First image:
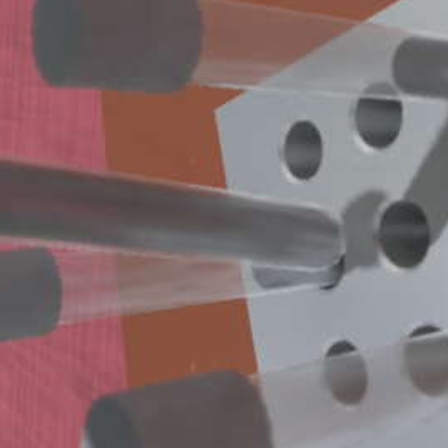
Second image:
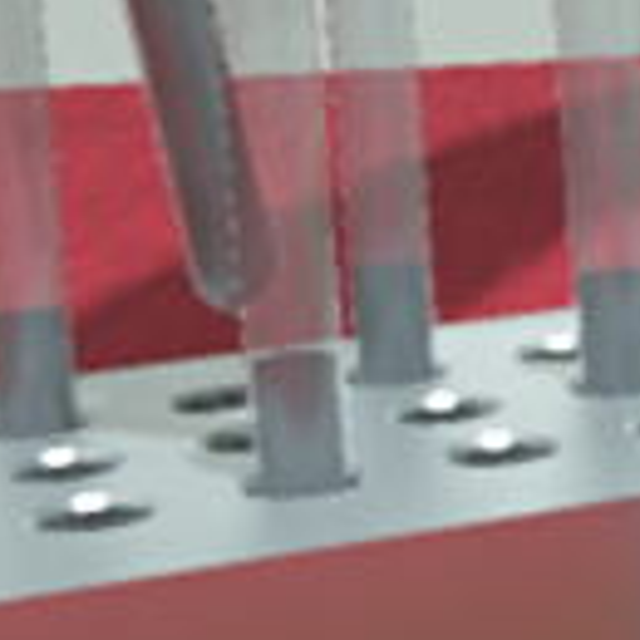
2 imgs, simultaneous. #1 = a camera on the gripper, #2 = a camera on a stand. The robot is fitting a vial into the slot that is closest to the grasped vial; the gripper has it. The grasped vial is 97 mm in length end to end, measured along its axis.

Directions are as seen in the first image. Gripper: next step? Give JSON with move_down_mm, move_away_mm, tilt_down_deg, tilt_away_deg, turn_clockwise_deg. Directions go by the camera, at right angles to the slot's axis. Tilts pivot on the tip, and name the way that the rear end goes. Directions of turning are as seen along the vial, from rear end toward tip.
{"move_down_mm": 0.0, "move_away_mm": 0.1, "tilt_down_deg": 9, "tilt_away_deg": 0, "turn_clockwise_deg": 0}
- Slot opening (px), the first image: (400, 234)
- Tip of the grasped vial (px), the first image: (338, 240)
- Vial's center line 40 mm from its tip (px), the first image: (28, 201)
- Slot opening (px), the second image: (259, 437)
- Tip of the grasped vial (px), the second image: (248, 309)
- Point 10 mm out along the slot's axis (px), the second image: (250, 328)
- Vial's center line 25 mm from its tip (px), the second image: (178, 37)
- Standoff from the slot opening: 12 mm
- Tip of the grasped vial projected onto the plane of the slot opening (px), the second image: (259, 437)
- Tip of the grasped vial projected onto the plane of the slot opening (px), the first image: (400, 234)
